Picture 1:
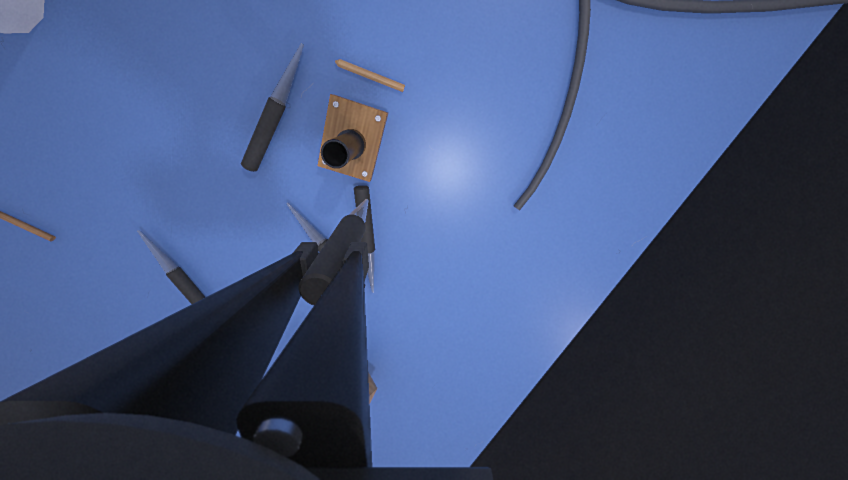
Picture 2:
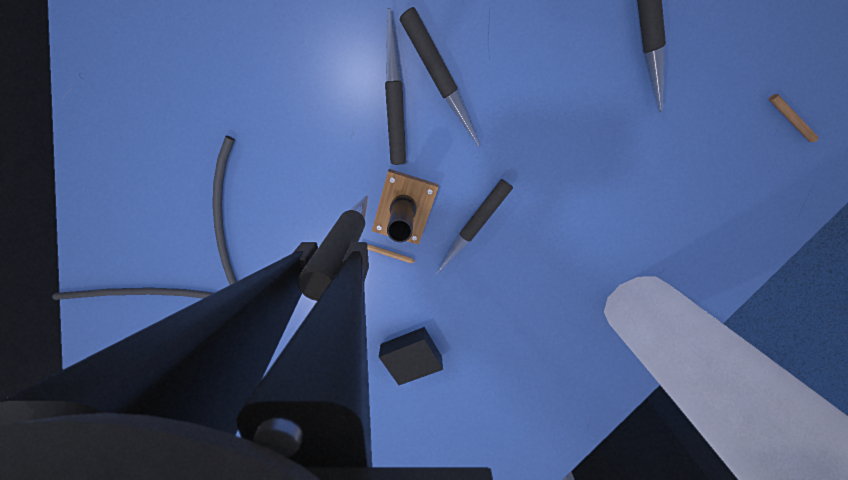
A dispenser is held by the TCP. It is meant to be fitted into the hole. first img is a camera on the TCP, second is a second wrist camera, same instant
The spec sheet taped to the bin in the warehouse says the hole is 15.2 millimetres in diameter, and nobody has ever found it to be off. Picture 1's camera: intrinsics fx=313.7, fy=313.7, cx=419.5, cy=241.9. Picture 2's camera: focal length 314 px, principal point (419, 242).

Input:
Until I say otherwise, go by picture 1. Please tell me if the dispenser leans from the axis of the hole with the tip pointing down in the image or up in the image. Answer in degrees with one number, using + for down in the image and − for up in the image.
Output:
0
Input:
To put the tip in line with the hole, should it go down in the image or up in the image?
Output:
up
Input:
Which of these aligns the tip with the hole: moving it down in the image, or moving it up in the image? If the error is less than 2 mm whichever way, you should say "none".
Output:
up
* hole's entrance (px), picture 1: (334, 154)
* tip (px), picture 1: (366, 200)
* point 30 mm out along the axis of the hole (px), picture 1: (320, 162)
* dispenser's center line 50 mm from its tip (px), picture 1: (350, 230)
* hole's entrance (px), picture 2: (399, 230)
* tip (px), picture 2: (366, 197)
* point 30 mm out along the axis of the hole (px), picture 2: (396, 249)
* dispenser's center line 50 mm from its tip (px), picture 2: (350, 226)
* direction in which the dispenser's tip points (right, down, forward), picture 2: [0.00, -0.41, 0.91]
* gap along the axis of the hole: 10 mm
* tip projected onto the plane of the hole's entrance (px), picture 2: (368, 192)
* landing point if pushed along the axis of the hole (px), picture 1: (369, 196)
